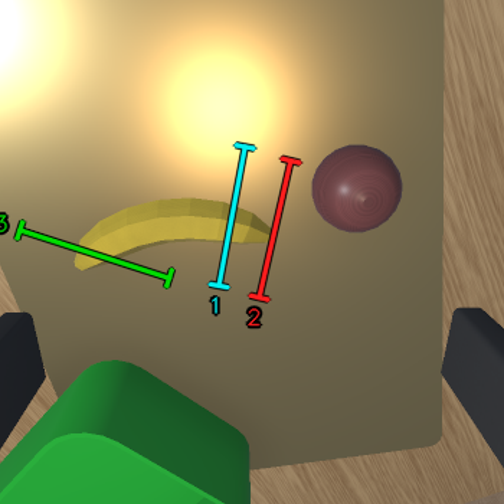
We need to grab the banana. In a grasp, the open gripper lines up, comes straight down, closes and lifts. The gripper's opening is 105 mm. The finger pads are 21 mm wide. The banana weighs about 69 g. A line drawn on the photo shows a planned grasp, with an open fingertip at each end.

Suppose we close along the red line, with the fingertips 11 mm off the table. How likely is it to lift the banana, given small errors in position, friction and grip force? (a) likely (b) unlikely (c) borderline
b
